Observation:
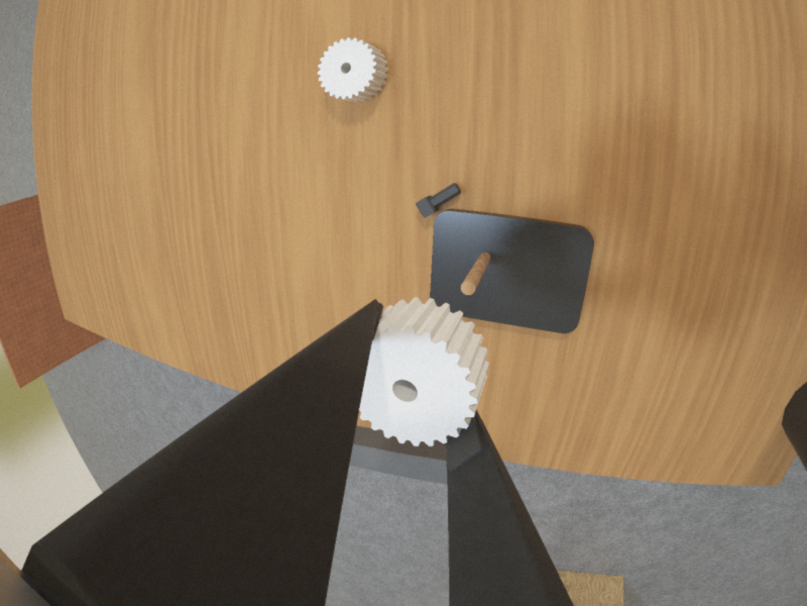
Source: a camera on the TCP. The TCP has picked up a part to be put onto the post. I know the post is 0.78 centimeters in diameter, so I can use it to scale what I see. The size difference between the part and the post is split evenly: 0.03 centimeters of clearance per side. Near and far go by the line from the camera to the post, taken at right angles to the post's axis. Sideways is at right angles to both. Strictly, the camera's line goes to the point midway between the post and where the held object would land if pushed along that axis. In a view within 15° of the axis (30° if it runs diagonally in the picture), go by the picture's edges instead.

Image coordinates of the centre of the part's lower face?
x=426, y=357
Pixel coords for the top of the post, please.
x=467, y=288
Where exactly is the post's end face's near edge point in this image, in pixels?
x=471, y=282
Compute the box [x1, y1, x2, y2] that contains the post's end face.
[460, 281, 475, 295]
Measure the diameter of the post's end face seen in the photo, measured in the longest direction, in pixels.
15 px
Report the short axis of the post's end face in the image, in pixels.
13 px
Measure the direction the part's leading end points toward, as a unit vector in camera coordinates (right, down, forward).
[0.34, -0.36, 0.87]
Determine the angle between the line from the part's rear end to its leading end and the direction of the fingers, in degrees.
20°
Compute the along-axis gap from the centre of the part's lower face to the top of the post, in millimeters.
77.7 mm
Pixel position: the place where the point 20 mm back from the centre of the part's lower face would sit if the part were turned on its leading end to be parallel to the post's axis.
x=407, y=387
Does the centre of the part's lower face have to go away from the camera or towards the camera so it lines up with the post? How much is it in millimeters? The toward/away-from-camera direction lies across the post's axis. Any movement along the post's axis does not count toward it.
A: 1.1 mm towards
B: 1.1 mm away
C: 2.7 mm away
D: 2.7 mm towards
B
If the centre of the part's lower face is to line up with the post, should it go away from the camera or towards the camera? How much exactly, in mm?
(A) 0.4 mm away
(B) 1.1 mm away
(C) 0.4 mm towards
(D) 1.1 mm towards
B
